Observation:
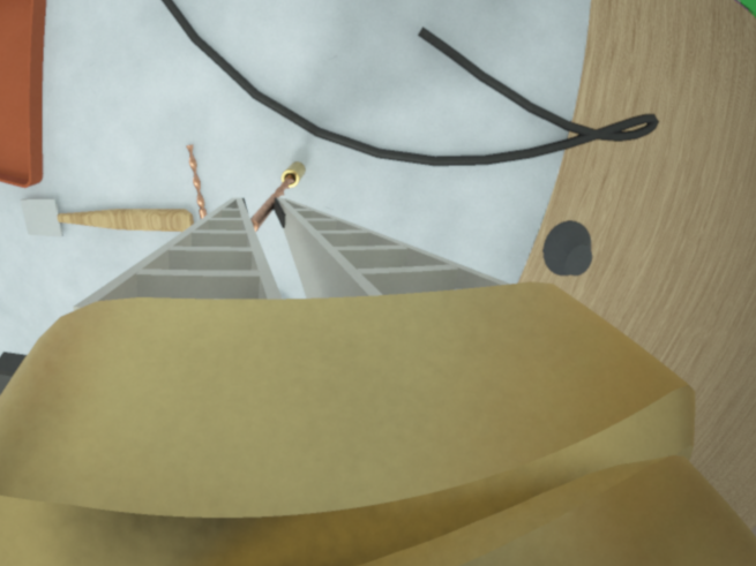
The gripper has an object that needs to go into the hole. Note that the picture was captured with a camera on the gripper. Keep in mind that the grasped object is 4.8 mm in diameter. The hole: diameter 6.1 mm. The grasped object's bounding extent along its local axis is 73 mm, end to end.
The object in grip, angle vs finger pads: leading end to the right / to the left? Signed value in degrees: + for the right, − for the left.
21
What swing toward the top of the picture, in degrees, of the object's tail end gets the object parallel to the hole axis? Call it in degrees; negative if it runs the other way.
0
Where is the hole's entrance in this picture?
x=290, y=178
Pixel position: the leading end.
x=291, y=179
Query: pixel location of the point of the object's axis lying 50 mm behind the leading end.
x=267, y=207
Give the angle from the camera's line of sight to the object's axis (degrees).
17 degrees
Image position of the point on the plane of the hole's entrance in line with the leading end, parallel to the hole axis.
x=291, y=178
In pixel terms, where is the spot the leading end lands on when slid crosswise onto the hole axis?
x=289, y=178
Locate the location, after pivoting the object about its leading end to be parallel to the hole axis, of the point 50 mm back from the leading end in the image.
x=267, y=207
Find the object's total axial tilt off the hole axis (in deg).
0 degrees
